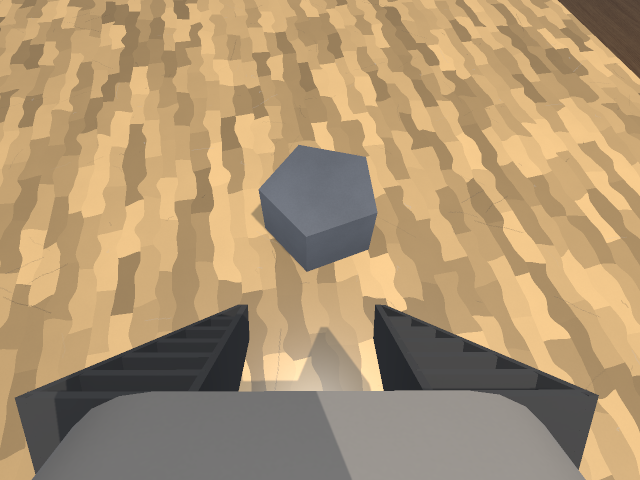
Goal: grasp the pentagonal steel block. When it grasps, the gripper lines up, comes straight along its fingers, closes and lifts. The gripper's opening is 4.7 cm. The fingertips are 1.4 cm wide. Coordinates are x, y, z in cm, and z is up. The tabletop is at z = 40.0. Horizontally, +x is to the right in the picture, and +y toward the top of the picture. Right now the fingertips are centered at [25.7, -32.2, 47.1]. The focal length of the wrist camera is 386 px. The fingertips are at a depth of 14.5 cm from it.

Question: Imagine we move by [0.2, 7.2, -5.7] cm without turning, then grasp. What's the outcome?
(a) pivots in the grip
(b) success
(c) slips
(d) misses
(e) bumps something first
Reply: e

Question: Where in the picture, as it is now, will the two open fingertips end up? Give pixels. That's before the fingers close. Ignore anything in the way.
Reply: [277, 242] and [355, 242]

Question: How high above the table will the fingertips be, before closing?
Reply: 1.3 cm
